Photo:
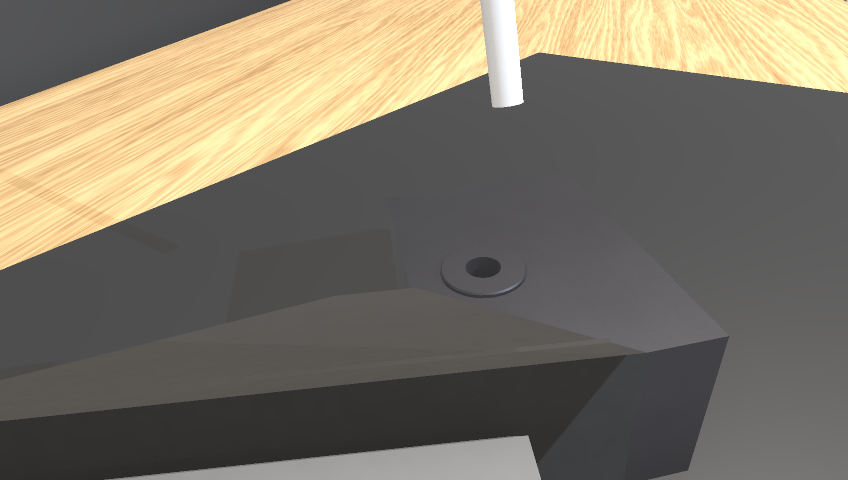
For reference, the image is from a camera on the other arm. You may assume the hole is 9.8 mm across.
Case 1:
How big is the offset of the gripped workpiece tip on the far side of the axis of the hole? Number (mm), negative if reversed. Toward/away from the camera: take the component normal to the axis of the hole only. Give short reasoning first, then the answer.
Tip at [507, 104], hole at [483, 267]
Gap along the axis ≈ 42.6 mm
Pushed straight in, it lands at [507, 248]
Its miss has a component of 18.4 px away from the camera
Scale that way ≈ 2.03 px/mm
Offset = 18.4 / 2.03 = 9.1 mm
Answer: 9.1
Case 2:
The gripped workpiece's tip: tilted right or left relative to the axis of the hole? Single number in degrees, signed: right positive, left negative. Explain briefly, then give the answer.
Tip at [507, 104]
20 mm back along its center line: [498, 16]
If it were straight, that would be at [508, 17]
The difference has a component of 9.1 px left
At about 4.45 px/mm, that's 9.1 / 4.45 = 2.0 mm
Its top leans asin(2.0 / 20) = 6° that way, so its tip points right
Answer: 6
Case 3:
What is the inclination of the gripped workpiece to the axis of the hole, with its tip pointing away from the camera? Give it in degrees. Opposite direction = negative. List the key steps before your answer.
If it were straight, the gripped workpiece would be seen about 71° from end-on
It's seen about 81° from end-on
Its top leans 81 - 71 = 10° away from the camera, so its tip points toward the camera
Answer: -10
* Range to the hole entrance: 14.8 cm
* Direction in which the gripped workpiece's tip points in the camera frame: [0.16, 0.91, 0.37]
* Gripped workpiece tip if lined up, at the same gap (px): [479, 118]
